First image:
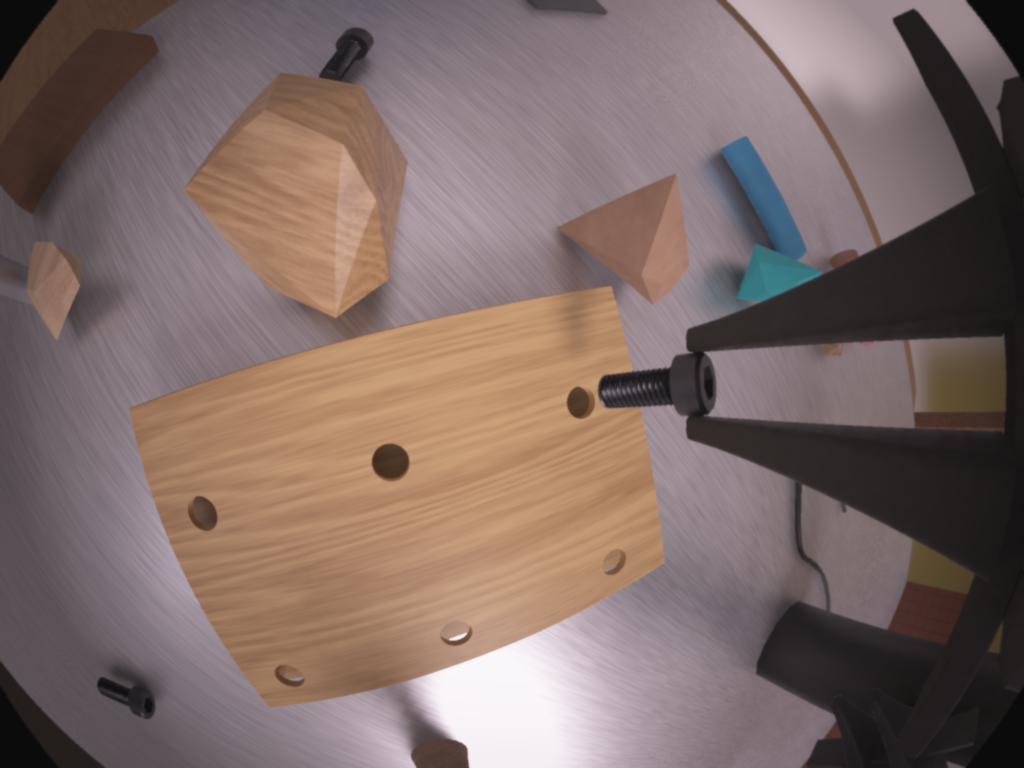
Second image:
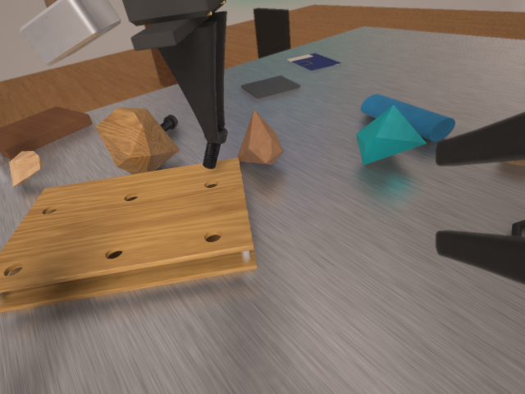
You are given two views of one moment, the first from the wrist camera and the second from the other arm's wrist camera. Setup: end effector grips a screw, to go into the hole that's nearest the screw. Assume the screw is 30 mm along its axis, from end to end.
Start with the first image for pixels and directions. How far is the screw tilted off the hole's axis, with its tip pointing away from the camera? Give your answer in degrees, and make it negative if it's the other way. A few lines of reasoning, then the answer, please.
Tip at (606, 391)
30 mm back along its center line: (707, 383)
If it were straight, that would be at (684, 389)
The difference has a component of 30.6 px further from the camera
At about 2.77 px/mm, that's 30.6 / 2.77 = 11.0 mm
Its rear end leans asin(11.0 / 30) = 22° that way, so its tip points nearer to the camera
Final answer: -22
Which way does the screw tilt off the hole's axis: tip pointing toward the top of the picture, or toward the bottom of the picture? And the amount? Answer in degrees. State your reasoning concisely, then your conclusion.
Tip at (606, 391)
30 mm back along its center line: (707, 383)
If it were straight, that would be at (684, 389)
The difference has a component of 7.9 px toward the top of the picture
At about 4.4 px/mm, that's 7.9 / 4.4 = 1.8 mm
Its rear end leans asin(1.8 / 30) = 3° that way, so its tip points toward the bottom of the picture
Final answer: 3° down
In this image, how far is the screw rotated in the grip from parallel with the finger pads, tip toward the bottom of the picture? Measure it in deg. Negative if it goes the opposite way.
5
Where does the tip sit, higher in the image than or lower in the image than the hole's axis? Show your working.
Tip at (606, 391), hole at (581, 402)
Gap along the axis ≈ 14.0 mm
Pushed straight in, it lands at (581, 392)
Its miss has a component of 10.3 px toward the top of the picture
Scale that way ≈ 3.17 px/mm
Offset = 10.3 / 3.17 = 3.2 mm
Final answer: Higher
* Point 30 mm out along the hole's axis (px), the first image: (643, 404)
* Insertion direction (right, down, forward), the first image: [-0.35, 0.03, 0.94]
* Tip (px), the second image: (209, 165)
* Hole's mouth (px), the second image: (211, 184)
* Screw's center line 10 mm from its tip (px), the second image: (211, 154)
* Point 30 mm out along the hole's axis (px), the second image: (203, 148)
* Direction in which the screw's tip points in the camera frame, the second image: [-0.27, 0.79, 0.56]
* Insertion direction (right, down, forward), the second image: [0.11, 0.81, 0.58]
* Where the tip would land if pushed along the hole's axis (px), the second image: (212, 181)
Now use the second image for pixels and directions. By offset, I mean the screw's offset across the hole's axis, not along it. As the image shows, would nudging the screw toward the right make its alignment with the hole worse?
Yes
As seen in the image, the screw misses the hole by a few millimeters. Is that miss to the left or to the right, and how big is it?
To the right, 1.2 mm
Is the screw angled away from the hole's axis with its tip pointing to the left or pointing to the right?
Left
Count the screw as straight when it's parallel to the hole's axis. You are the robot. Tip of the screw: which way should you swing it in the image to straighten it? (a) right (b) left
a
